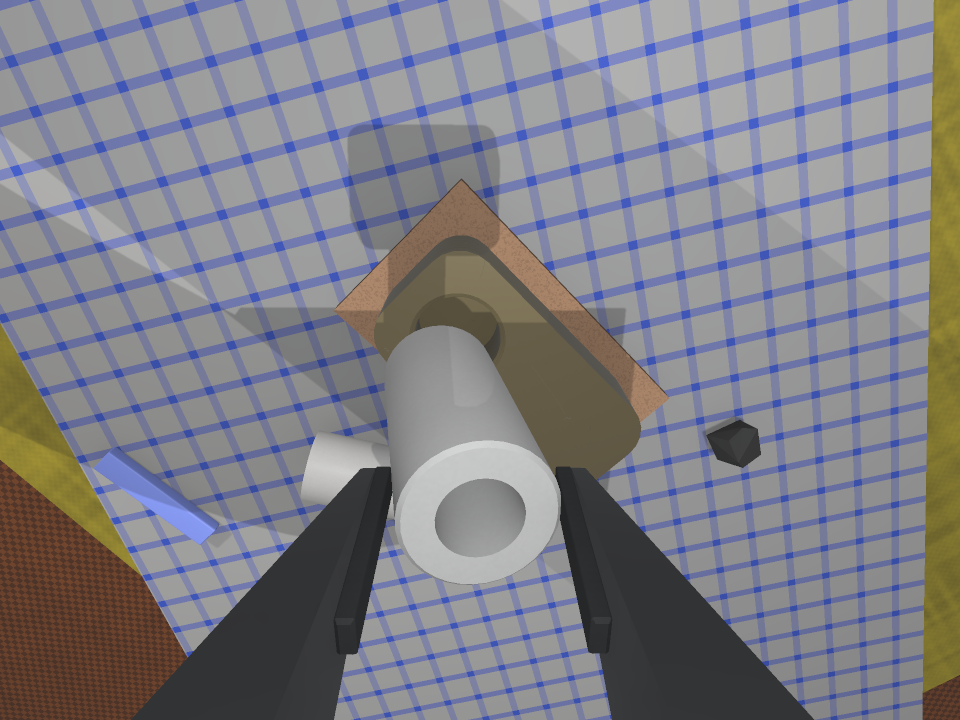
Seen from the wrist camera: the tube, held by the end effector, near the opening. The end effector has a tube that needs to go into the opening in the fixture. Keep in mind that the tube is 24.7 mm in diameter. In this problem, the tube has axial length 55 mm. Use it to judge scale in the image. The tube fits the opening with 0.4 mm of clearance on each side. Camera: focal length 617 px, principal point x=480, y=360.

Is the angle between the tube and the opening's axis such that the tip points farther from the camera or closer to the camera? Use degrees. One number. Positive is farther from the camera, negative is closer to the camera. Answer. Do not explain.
1
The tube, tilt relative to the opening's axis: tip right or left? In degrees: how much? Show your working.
Tip at x=439, y=377
50 mm back along its center line: x=475, y=501
If it were straight, that would be at x=424, y=506
The difference has a component of 50.3 px right
At about 6.61 px/mm, that's 50.3 / 6.61 = 7.6 mm
Its tail end leans asin(7.6 / 50) = 9° that way, so its tip points left
Answer: 9 deg left
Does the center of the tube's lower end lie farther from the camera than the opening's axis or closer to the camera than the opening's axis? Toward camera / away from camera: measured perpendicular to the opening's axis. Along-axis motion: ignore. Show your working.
Tip at x=439, y=377, opening at x=457, y=340
Gap along the axis ≈ 41.2 mm
Pushed straight in, it lands at x=445, y=322
Its miss has a component of 16.8 px closer to the camera
Scale that way ≈ 3.27 px/mm
Offset = 16.8 / 3.27 = 5.1 mm
Answer: Closer
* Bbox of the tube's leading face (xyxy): [384, 325, 492, 426]
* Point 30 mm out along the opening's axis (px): x=455, y=380
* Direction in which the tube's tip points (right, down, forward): [-0.17, -0.35, 0.92]
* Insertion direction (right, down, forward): [-0.02, -0.36, 0.93]
